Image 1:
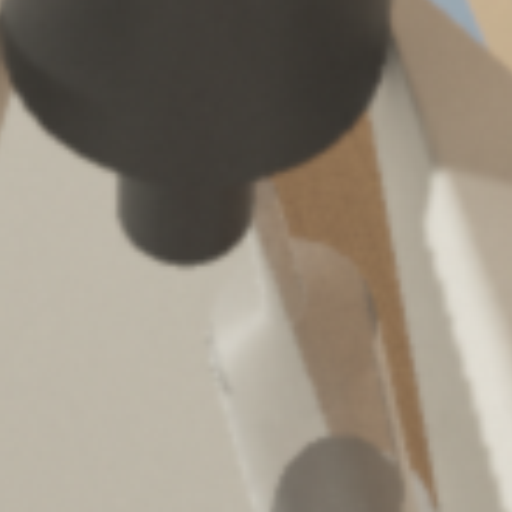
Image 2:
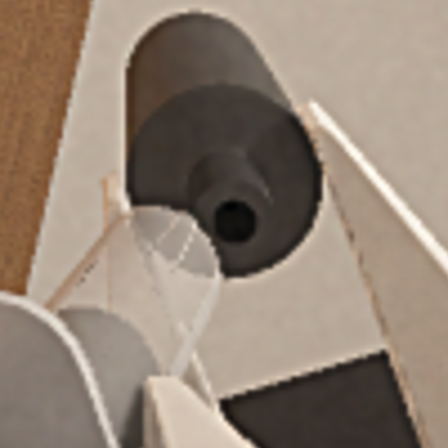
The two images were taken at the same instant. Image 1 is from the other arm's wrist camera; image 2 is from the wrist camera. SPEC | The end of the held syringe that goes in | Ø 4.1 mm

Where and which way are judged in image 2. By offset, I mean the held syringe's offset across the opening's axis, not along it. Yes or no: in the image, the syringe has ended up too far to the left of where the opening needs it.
Yes
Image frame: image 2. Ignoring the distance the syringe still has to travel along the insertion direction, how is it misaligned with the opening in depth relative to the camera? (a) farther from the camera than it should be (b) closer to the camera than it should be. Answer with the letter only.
b
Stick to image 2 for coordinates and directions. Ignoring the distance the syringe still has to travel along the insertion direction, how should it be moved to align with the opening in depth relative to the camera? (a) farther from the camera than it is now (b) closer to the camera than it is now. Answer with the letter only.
a
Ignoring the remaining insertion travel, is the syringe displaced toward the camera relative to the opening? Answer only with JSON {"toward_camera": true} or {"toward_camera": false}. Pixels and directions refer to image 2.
{"toward_camera": true}
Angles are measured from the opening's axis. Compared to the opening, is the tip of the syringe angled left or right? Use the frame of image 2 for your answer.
Right.
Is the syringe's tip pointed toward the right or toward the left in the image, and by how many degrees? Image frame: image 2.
Toward the right, 14.6°
